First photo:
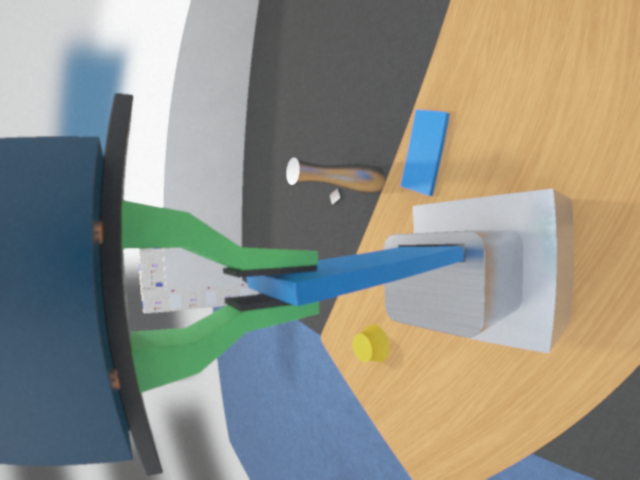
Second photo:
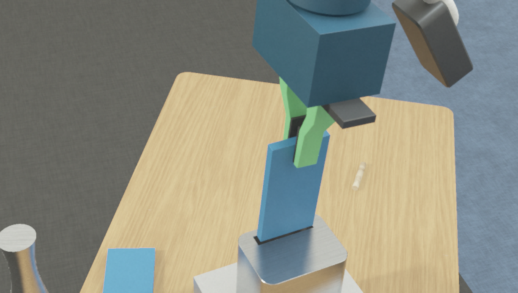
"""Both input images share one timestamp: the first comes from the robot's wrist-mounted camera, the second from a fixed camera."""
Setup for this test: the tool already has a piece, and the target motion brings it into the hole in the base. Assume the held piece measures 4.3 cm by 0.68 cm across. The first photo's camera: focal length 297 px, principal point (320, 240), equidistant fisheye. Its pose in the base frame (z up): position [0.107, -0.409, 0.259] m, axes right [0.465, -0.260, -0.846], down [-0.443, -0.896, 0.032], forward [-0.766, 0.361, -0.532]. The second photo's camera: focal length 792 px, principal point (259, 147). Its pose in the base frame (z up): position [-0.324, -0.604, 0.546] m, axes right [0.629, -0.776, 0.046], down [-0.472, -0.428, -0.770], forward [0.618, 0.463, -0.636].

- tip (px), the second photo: (285, 230)
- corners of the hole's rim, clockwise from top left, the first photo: (398, 245), (464, 244), (464, 262), (398, 260)
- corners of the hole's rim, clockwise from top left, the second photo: (253, 236), (307, 219), (313, 227), (258, 244)
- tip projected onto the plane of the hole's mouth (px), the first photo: (430, 253)
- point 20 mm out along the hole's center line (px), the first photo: (404, 255)
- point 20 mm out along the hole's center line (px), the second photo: (285, 212)
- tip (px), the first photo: (428, 253)
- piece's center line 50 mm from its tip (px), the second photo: (292, 182)
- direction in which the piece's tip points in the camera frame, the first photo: [0.84, -0.10, 0.54]

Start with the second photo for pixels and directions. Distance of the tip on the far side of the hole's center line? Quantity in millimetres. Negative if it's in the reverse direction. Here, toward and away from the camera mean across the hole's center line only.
0

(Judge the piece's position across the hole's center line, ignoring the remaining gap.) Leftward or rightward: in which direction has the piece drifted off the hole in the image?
Rightward
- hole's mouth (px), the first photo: (428, 252)
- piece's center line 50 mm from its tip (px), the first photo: (356, 268)

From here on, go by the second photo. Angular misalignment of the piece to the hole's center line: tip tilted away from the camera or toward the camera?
away

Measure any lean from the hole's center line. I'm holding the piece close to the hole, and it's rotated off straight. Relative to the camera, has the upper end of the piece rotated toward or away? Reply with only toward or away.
toward

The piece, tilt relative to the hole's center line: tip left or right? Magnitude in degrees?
left, 2°
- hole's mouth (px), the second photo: (283, 232)
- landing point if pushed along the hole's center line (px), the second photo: (284, 231)
